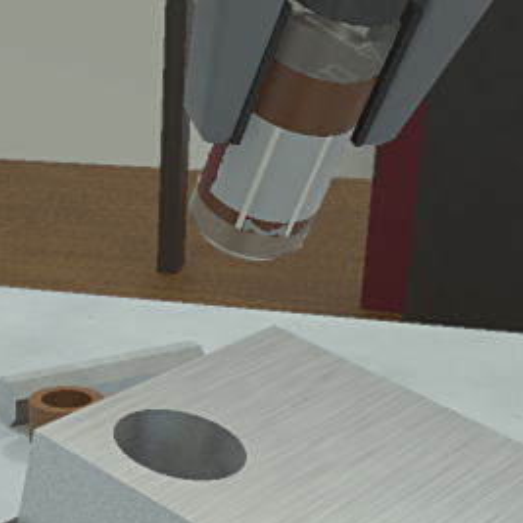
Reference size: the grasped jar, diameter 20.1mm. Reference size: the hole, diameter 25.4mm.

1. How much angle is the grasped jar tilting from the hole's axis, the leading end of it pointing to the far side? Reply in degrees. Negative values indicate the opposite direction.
12.7

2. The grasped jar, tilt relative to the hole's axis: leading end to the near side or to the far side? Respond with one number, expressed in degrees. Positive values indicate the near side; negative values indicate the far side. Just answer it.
-12.7

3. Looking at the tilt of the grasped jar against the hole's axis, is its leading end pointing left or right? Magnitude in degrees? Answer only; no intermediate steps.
Left, 6.6°

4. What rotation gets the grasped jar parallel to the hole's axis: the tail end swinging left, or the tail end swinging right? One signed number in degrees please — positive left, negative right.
6.6

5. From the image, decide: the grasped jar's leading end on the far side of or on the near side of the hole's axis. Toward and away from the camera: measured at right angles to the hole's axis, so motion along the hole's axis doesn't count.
Near side

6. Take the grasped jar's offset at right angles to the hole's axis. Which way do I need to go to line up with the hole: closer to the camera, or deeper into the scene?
Deeper into the scene.

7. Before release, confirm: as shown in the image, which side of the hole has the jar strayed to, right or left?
Right

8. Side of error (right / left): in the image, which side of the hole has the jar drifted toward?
Right

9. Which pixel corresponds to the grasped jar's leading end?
(242, 229)

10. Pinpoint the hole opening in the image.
(179, 443)

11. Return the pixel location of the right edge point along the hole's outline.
(246, 459)

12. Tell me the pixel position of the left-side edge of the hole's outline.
(114, 427)

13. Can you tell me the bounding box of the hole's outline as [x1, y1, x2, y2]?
[113, 409, 246, 480]

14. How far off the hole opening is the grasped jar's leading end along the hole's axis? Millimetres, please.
44 mm

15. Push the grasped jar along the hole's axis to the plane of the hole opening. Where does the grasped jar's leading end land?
(185, 448)

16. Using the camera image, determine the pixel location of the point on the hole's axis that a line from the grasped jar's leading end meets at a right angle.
(235, 225)
